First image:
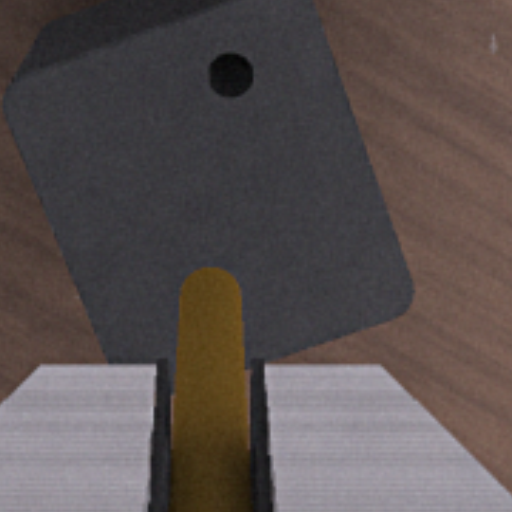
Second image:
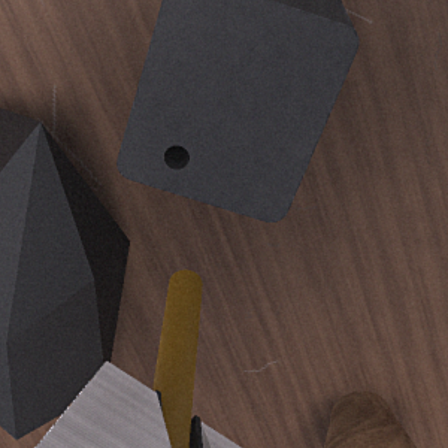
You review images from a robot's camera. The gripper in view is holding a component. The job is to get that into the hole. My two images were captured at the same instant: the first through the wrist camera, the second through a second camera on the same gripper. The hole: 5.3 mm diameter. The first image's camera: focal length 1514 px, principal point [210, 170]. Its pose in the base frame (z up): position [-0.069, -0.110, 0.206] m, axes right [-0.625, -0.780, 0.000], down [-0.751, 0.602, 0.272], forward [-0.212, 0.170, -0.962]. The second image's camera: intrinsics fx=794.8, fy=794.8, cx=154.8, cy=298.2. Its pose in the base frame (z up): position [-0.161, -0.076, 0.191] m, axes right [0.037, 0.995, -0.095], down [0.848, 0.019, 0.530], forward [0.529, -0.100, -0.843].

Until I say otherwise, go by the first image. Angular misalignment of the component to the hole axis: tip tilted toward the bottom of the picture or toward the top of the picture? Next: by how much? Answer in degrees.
0 deg

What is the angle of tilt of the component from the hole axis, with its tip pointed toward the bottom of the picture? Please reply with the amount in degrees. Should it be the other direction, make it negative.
0

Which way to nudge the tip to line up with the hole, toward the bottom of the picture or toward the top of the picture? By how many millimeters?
up, 5.9 mm

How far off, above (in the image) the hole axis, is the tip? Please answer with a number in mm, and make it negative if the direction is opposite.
-5.9

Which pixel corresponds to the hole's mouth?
[230, 75]

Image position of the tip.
[210, 292]

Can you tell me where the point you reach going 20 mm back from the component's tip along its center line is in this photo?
[210, 396]

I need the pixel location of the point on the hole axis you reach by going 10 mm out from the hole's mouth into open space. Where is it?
[231, 94]

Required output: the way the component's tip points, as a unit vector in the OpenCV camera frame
[0.00, -0.27, 0.96]

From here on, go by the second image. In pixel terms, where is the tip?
[186, 281]

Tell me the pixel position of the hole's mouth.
[176, 157]

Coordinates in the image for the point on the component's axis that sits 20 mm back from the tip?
[176, 364]

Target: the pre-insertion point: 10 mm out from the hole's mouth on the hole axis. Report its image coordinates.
[173, 177]

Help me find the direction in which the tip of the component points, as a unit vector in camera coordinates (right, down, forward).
[0.09, -0.53, 0.84]

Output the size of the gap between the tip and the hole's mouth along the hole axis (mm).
55.3 mm

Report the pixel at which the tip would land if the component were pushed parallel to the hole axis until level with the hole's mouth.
[202, 143]

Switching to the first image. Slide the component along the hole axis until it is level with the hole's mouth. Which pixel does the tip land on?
[210, 125]
